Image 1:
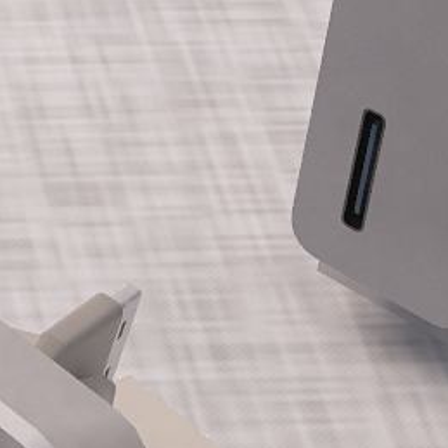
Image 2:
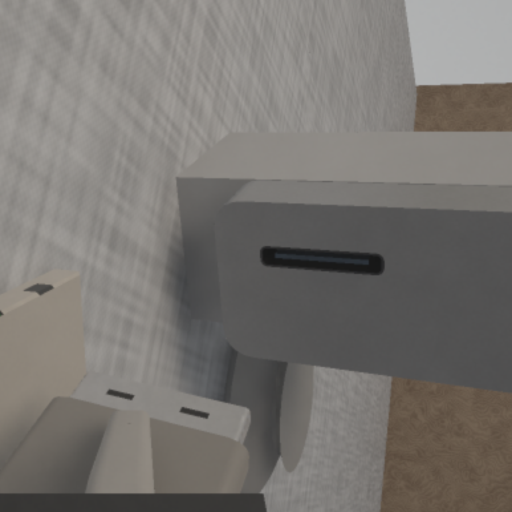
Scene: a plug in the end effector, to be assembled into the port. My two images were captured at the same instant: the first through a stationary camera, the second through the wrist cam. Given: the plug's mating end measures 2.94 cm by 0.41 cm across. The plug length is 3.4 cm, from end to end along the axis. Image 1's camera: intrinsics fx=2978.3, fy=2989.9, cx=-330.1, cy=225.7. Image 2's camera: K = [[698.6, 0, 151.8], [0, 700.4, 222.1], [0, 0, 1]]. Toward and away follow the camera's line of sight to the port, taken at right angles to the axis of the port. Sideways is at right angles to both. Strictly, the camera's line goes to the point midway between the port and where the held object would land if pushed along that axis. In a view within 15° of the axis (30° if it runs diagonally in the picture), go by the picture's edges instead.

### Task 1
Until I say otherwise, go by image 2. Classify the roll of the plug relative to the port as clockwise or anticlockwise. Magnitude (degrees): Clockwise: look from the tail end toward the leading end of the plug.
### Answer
Clockwise, 7.1°

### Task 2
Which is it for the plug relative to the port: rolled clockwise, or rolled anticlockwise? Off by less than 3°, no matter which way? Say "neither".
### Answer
Clockwise

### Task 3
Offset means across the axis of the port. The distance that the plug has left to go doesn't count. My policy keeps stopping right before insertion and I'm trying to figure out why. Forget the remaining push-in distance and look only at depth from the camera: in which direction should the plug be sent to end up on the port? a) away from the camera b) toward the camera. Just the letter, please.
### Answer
a

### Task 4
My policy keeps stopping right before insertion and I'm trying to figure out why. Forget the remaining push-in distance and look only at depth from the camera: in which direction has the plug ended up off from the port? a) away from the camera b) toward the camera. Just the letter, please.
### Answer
b

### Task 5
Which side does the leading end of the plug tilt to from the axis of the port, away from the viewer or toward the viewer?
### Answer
Toward

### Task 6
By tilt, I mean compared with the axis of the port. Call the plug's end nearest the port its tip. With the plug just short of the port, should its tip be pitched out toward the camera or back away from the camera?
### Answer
Back away from the camera

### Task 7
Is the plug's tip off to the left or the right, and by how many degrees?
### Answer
The left, 4.2°

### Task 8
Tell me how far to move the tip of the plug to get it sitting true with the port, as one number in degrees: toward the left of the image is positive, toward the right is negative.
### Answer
-4.2°

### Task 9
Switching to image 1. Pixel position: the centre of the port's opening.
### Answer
(363, 170)

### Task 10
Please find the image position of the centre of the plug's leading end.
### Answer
(117, 339)

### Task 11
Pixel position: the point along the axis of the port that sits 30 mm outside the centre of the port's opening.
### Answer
(279, 228)

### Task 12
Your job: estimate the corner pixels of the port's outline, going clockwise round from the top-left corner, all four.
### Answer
(366, 108), (384, 118), (360, 231), (342, 221)

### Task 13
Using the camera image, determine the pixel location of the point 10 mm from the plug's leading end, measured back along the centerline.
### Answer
(89, 360)

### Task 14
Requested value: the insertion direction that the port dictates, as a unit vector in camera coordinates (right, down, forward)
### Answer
[0.71, -0.41, 0.57]

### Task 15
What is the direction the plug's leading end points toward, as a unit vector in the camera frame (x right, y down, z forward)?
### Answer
[0.67, -0.40, 0.63]

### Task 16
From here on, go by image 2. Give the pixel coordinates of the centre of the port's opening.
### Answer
(319, 260)

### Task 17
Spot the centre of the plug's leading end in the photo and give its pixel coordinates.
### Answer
(165, 396)

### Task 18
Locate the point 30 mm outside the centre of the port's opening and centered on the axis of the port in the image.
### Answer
(290, 317)

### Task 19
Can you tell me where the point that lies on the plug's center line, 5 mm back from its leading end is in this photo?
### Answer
(155, 416)

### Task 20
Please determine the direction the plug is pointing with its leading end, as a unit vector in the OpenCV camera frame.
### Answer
[0.36, -0.43, 0.83]

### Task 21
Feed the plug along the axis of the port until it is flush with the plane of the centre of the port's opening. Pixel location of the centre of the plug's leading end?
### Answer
(279, 231)

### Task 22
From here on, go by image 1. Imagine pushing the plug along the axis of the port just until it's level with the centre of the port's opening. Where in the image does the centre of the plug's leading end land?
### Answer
(327, 193)

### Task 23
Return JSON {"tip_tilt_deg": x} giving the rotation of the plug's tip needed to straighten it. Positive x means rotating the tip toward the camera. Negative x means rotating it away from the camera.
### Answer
{"tip_tilt_deg": 4.4}

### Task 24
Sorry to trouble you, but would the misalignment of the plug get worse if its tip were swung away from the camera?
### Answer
Yes
